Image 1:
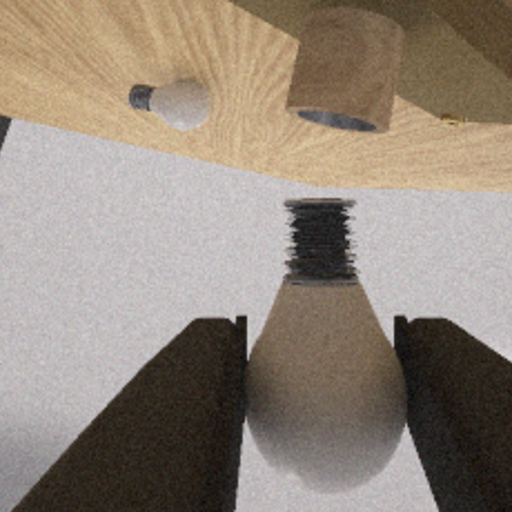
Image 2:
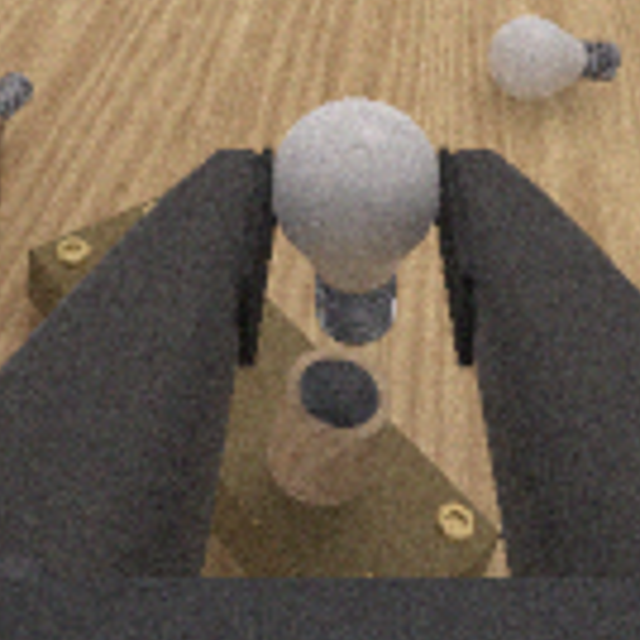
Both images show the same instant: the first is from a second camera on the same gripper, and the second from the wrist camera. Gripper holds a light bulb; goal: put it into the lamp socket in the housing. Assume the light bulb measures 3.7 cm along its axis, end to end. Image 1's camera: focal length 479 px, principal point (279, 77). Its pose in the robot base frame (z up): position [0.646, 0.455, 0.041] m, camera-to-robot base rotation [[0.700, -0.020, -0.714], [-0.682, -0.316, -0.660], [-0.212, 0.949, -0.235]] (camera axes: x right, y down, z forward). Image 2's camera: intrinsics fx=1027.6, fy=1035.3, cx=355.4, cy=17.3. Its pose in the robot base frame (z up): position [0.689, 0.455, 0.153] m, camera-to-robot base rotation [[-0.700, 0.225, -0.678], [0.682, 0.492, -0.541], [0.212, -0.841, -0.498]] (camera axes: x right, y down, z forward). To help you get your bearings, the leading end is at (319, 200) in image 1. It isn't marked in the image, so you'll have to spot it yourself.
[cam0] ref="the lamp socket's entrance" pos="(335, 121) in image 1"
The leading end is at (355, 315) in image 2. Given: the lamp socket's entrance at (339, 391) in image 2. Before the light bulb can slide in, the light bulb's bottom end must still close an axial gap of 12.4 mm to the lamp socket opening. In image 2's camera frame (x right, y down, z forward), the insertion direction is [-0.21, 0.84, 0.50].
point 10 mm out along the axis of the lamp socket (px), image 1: (323, 184)
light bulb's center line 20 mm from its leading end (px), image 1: (322, 341)
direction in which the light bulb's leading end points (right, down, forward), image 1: [0.00, -0.95, 0.30]
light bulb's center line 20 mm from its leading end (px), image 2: (355, 218)
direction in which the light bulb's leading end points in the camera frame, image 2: [0.00, 0.83, 0.56]
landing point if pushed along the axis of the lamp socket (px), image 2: (338, 371)
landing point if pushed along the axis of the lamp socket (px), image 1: (333, 124)
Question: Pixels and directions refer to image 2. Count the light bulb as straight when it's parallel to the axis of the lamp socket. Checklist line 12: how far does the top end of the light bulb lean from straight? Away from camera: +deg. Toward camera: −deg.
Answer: -6°
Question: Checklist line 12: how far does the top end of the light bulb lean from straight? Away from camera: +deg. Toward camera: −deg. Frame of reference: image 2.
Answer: -6°
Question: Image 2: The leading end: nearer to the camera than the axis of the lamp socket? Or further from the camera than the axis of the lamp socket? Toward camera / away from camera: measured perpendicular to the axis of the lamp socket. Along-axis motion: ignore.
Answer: further
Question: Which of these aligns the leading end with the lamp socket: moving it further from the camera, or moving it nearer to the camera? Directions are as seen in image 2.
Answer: nearer
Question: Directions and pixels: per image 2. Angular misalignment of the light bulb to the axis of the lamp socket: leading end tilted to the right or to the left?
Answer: right
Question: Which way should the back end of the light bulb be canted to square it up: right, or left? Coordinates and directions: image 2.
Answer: It should be canted right.
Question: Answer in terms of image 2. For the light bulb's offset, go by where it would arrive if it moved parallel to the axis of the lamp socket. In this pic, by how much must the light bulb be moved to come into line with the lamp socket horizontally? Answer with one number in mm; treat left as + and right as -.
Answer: -1 mm
